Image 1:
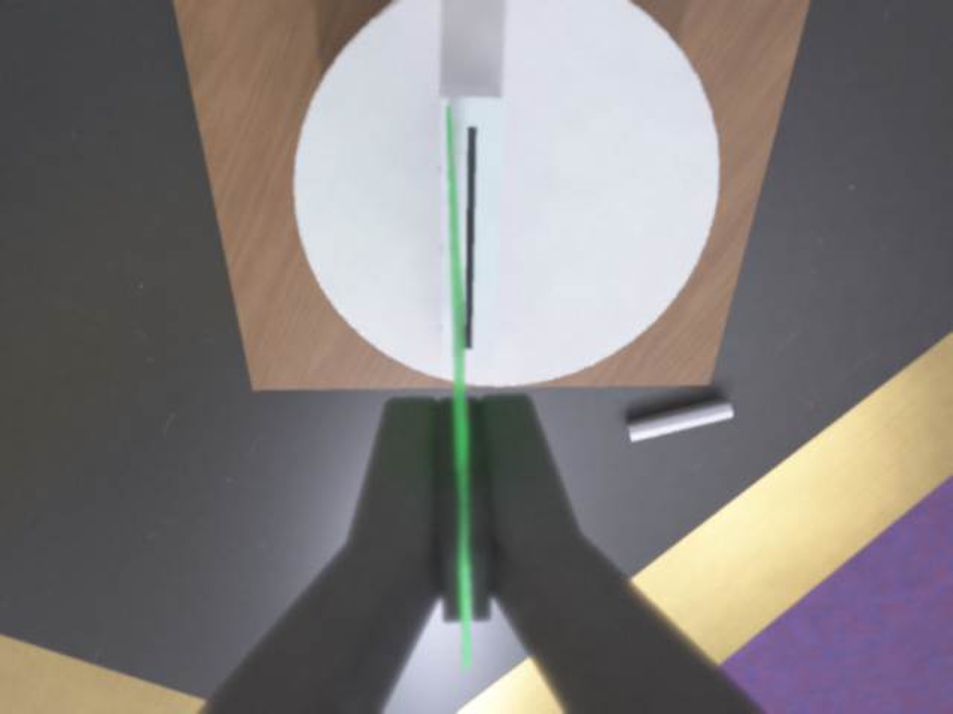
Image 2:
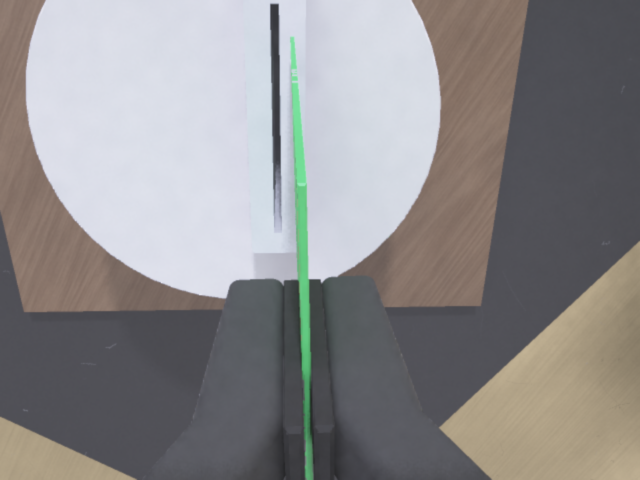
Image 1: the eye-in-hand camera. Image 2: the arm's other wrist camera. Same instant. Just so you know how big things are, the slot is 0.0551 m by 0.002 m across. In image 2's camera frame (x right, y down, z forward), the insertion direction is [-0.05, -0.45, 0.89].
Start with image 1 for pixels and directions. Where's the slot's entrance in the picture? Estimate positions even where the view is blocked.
x=470, y=249
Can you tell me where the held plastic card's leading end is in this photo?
x=451, y=233
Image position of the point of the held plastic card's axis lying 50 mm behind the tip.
x=456, y=350
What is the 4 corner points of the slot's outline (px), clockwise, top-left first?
x=467, y=128, x=477, y=128, x=472, y=348, x=464, y=348
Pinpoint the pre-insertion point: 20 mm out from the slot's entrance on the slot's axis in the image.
x=474, y=286
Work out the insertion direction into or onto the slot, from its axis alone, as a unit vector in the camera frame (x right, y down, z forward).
[-0.05, -0.53, 0.85]
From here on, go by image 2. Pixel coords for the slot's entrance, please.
x=276, y=127
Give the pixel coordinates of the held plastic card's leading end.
x=295, y=156
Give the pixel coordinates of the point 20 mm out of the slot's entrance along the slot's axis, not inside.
x=275, y=155
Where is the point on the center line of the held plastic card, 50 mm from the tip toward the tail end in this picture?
x=300, y=257
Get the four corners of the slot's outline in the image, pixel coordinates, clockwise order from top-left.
x=269, y=5, x=279, y=5, x=281, y=231, x=274, y=231
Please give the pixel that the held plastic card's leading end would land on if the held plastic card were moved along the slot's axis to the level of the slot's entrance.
x=295, y=150
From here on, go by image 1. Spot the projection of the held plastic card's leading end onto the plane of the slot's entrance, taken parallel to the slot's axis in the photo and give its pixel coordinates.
x=451, y=226
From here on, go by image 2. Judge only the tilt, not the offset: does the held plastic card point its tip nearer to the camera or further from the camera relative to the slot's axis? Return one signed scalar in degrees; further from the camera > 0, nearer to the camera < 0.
0
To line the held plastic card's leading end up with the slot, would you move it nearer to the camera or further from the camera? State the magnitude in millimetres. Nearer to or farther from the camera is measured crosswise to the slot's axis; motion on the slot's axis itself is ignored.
Nearer, 5 mm
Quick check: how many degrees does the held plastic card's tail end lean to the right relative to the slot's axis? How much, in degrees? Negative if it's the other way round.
0
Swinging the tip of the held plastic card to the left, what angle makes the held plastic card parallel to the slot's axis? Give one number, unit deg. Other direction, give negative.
0
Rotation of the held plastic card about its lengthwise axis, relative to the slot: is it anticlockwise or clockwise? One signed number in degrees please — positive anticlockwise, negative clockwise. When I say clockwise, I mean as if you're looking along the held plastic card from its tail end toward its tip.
1
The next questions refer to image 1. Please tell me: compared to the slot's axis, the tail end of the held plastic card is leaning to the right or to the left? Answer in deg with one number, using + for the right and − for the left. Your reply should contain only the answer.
0
